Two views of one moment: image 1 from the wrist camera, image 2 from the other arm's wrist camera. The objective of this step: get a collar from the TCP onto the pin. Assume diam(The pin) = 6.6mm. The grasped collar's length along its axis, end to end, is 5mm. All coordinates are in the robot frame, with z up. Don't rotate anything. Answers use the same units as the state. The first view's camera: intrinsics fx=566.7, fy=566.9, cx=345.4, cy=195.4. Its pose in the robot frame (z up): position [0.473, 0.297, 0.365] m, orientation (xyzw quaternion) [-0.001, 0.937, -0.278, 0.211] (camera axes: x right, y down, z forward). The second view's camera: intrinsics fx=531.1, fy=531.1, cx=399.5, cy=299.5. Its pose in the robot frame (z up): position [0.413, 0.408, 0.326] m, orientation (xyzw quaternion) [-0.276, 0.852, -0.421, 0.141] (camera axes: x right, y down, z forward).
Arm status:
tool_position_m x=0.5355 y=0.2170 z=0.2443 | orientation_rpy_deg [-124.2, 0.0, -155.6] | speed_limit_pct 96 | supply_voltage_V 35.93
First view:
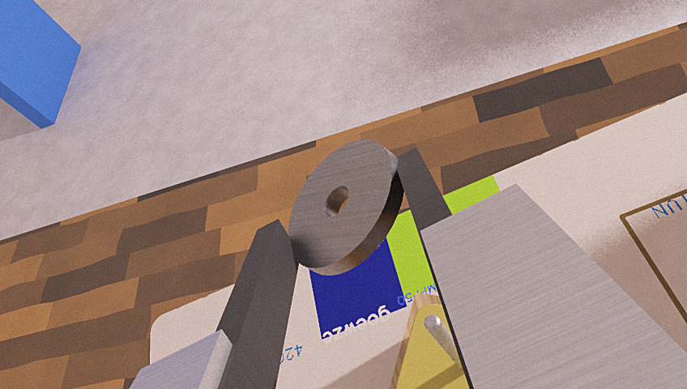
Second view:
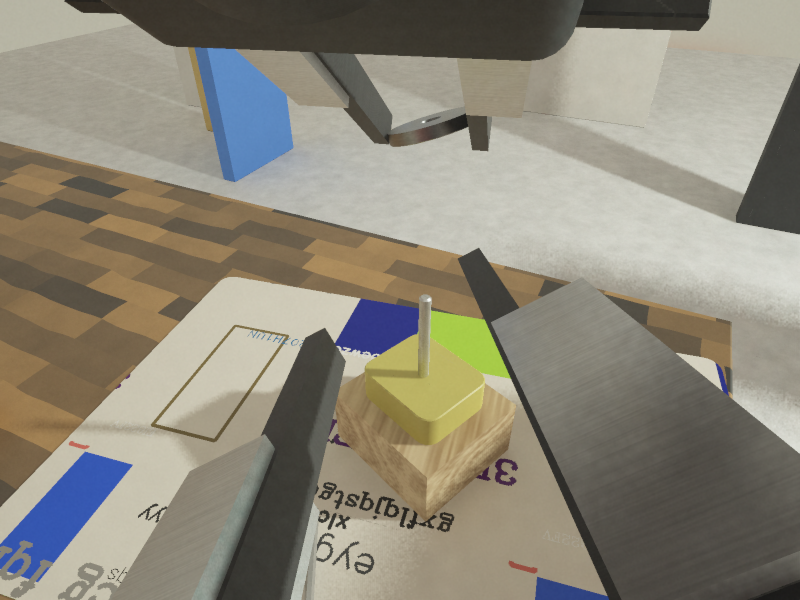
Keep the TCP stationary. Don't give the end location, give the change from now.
x=0.0000 y=0.0000 z=0.0000
